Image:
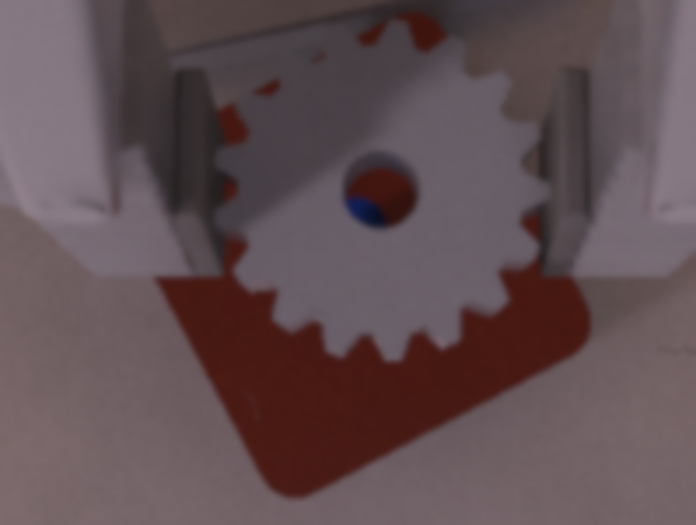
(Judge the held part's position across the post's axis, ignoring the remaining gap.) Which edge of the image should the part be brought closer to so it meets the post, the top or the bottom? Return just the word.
bottom
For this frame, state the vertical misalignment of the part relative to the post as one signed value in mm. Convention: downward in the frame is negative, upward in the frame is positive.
+1.4 mm
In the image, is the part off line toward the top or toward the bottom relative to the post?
Toward the top
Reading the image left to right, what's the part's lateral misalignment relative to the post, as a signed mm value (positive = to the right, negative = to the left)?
+2.0 mm
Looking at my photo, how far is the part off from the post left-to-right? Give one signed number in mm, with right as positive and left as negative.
+2.0 mm
